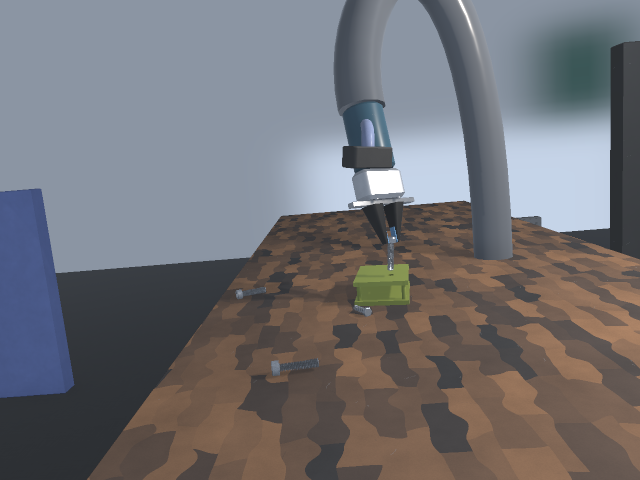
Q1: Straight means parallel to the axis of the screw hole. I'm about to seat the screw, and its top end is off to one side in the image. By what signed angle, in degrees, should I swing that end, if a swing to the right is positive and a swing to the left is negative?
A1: -4°

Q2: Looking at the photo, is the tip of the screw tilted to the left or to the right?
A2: To the left.

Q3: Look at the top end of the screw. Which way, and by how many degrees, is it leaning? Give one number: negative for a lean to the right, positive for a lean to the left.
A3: -4°
